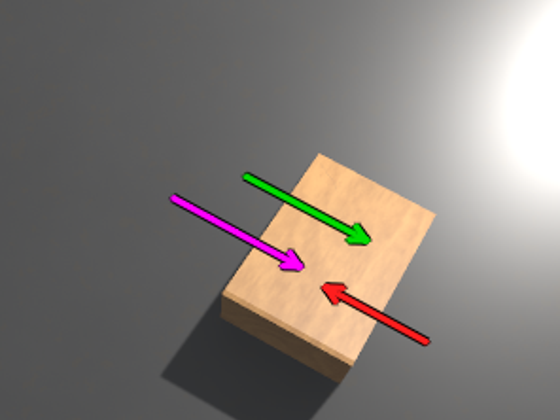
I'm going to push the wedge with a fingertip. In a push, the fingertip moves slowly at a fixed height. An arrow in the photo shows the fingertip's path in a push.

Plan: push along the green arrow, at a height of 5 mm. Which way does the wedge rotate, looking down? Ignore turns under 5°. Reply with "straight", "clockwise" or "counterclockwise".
clockwise

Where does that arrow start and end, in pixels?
From [246, 176] to [366, 240]
